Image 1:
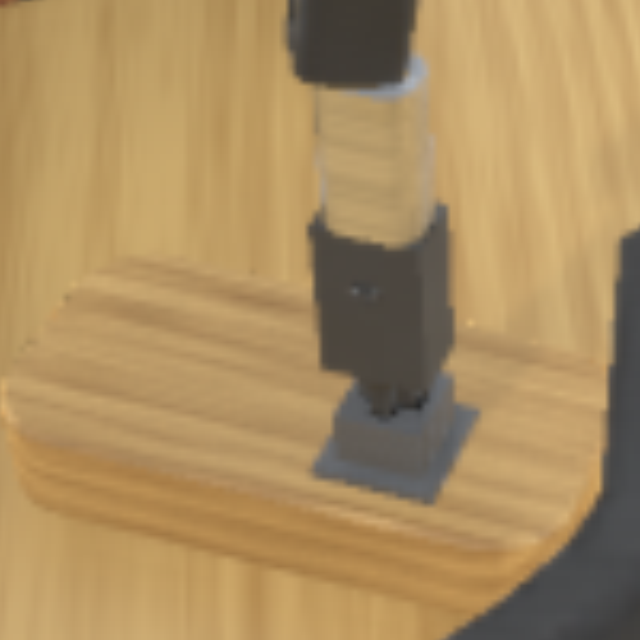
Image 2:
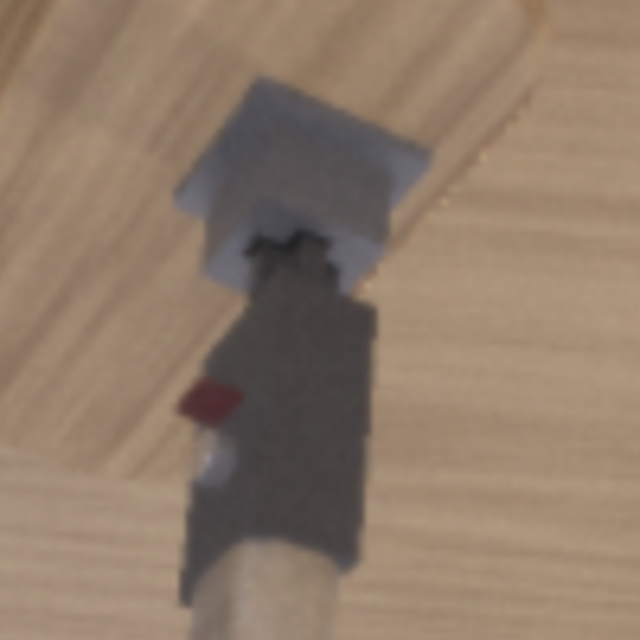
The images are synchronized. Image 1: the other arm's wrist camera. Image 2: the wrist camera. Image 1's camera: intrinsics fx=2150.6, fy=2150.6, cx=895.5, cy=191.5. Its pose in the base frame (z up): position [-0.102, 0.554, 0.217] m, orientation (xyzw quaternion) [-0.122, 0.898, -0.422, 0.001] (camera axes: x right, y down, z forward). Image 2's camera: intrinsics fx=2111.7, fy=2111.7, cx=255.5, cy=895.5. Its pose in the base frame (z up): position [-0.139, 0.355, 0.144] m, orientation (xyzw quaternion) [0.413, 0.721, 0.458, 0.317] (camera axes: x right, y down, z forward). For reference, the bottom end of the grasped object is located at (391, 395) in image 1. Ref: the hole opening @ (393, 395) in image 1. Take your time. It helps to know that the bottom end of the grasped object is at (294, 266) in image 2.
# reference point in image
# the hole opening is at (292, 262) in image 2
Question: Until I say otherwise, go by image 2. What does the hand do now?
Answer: It's lined up and straight, so slide it straight in.
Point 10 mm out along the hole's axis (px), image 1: (389, 328)
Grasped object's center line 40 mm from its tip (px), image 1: (370, 101)
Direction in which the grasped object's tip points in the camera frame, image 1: [-0.10, 0.76, 0.64]
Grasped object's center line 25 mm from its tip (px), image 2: (267, 575)
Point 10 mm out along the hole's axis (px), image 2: (282, 381)
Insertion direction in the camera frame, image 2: [0.08, -0.92, 0.38]
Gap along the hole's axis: 0.2 mm
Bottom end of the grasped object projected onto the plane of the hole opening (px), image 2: (294, 265)
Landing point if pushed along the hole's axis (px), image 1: (391, 396)
